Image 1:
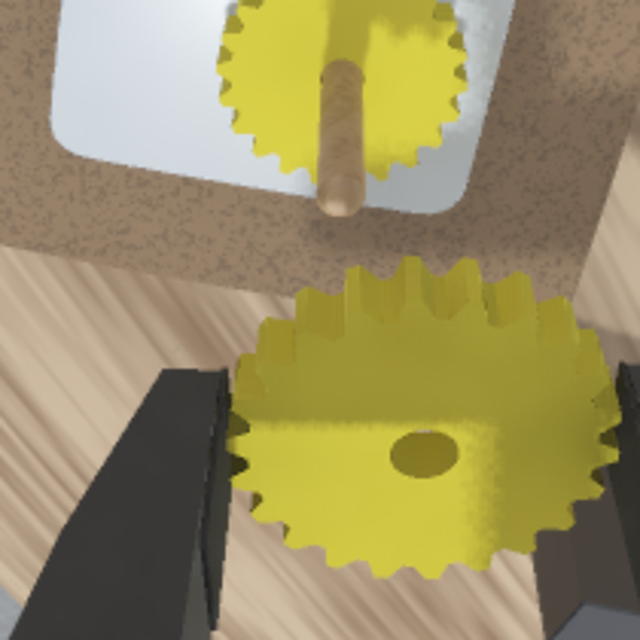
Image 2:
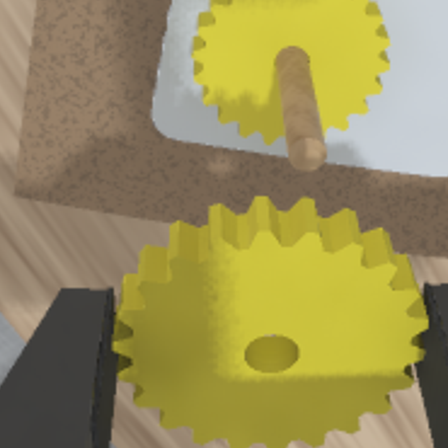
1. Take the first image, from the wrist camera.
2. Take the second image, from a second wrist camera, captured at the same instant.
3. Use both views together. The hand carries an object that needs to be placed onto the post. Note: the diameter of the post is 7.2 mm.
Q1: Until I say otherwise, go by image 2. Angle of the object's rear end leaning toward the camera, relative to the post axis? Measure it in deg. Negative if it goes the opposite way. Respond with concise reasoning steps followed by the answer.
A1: If it were straight, the object would be seen about 42° from end-on
It's seen about 42° from end-on
Its rear end leans 42 - 42 = 0°
Final answer: 0
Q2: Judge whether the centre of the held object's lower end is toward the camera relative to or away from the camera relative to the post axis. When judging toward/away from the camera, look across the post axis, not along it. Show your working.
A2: Image 2: leading end at (269, 317), post at (308, 158)
Image 1: leading end at (421, 408), post at (340, 201)
Let g be the gap along the axis, d the offset away from image 2's camera, and s the offset to the right in image 2
s ≈ -9.3 mm
In image 2 it looks 22.2 mm out along the axis: 0.55 g + 0.84 d + 0.04 s = 22.2
In image 1 it looks 24.2 mm out along the axis: 0.54 g - 0.83 d + 0.12 s = 24.2
Solving: g = 44.0 mm, d = -1.9 mm
Final answer: Toward
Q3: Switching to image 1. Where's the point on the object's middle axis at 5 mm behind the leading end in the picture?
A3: (423, 437)
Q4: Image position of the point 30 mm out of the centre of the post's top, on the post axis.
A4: (339, 329)
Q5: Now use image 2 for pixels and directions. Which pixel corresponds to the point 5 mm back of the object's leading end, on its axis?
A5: (270, 340)
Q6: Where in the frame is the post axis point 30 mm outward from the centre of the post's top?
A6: (324, 260)
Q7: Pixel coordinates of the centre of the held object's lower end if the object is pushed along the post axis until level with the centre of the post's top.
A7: (256, 156)
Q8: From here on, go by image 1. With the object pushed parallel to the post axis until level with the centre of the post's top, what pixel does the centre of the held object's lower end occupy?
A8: (406, 205)
